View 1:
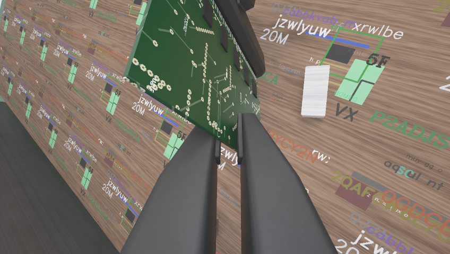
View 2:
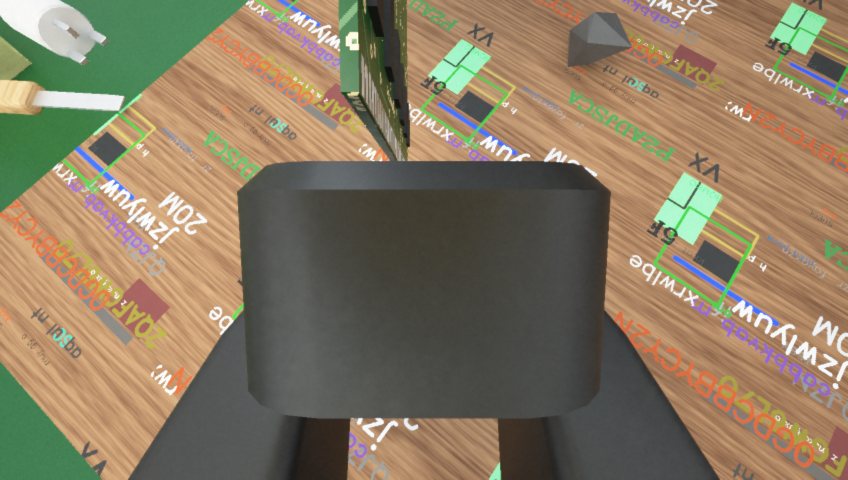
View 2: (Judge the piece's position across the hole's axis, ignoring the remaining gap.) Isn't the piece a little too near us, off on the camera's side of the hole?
Yes
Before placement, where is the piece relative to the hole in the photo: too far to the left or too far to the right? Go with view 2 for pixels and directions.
It's too far to the left.
